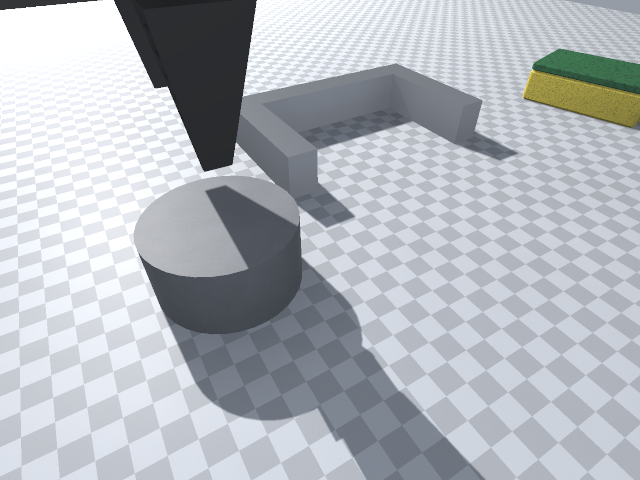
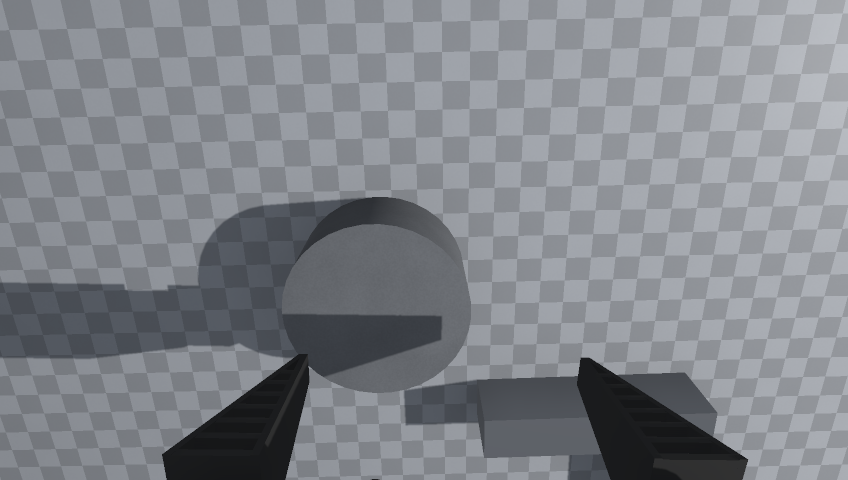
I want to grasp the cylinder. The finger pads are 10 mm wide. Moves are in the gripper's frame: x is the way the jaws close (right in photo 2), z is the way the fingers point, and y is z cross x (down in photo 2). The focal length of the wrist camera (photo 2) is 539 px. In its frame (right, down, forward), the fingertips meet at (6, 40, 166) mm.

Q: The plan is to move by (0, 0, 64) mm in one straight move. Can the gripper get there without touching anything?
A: No.

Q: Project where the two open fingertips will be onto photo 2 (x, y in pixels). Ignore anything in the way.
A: (337, 280) and (535, 283)
